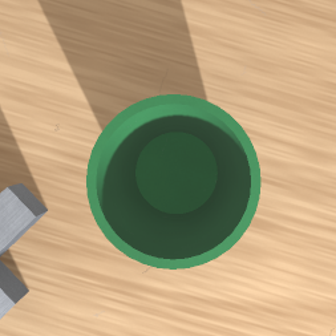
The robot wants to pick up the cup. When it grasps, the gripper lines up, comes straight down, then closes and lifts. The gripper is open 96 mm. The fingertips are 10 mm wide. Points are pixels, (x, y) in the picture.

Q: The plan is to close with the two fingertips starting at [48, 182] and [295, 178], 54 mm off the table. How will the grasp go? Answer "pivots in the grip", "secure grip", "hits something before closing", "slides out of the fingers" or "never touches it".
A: secure grip
